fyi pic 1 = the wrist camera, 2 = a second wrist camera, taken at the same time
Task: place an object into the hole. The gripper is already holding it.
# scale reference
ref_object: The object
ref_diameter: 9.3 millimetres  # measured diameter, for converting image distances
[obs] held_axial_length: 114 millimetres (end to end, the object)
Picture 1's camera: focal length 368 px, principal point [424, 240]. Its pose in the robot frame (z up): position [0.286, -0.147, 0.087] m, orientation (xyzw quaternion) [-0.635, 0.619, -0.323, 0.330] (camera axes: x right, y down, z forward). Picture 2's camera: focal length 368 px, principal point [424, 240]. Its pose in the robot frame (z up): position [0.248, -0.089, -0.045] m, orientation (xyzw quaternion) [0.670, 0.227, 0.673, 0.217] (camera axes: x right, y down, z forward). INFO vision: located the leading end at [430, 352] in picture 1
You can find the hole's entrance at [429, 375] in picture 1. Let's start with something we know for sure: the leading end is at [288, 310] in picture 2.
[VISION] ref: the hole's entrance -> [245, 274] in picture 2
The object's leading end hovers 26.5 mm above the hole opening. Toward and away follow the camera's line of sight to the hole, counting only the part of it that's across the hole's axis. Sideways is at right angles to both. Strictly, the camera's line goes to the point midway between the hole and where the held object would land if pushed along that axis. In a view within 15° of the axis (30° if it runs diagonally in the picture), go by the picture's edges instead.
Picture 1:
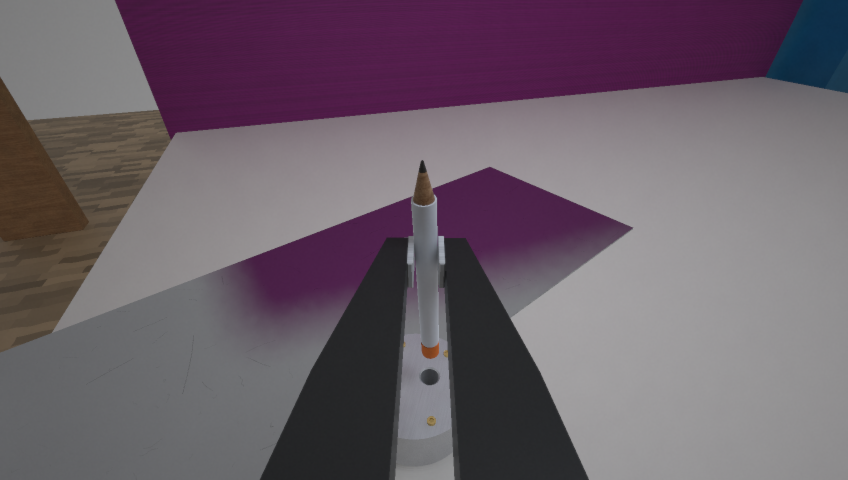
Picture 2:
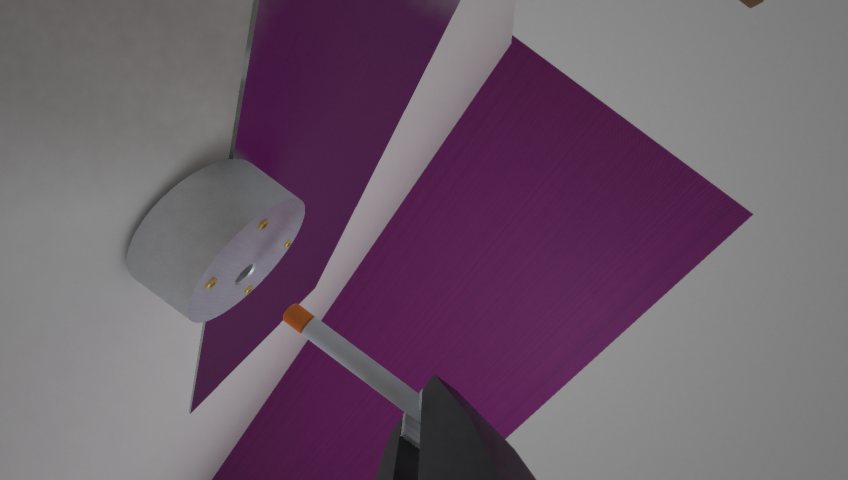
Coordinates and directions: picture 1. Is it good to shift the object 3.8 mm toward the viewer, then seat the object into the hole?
No. That move goes the wrong way. Tilt the object's tail end 6 deg away from the viewer, pivoting on its leading end. Move the object 3.8 mm away from the viewer. Then slide it straight in.
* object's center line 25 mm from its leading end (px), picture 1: [429, 323]
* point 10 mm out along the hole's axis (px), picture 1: [429, 365]
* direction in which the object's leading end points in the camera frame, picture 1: [0.04, 0.75, 0.66]
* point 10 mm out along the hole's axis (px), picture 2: [263, 287]
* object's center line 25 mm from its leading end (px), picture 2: [333, 344]
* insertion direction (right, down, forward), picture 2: [-0.80, -0.60, 0.00]
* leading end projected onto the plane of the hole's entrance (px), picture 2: [241, 275]
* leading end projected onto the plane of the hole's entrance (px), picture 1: [429, 381]
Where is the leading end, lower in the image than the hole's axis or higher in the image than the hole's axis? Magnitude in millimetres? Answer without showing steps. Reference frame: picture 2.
lower, 1.5 mm
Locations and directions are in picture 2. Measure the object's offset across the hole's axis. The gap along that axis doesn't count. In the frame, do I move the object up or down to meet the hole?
up
